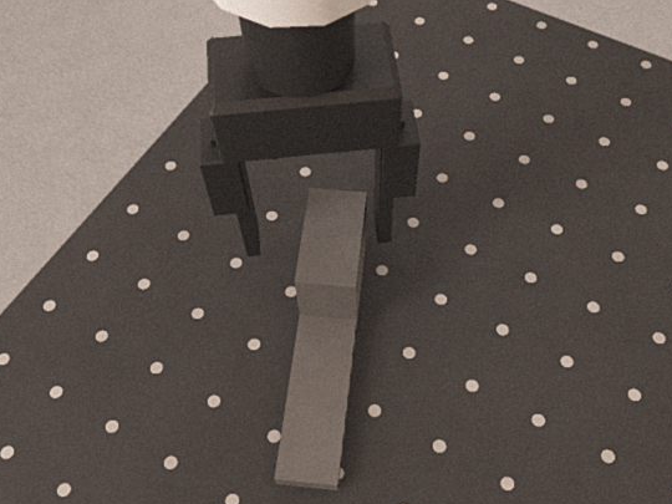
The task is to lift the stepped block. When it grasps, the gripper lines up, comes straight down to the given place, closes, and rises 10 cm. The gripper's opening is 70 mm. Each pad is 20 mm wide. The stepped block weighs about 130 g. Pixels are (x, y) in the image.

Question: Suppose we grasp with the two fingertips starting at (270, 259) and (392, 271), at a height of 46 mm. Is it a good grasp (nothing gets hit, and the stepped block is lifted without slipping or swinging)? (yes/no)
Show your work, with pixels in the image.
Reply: Way in: clear.
The fingers overlap it by 4 mm from their tips.
Width at the pads: 34 mm
Once gripped, the pads press on it head-on.
Weight: about 130 g
Center of mass: (329, 289), 2 mm horizontally from the middle of where it's gripped
The pads can hold that.
Answer: yes
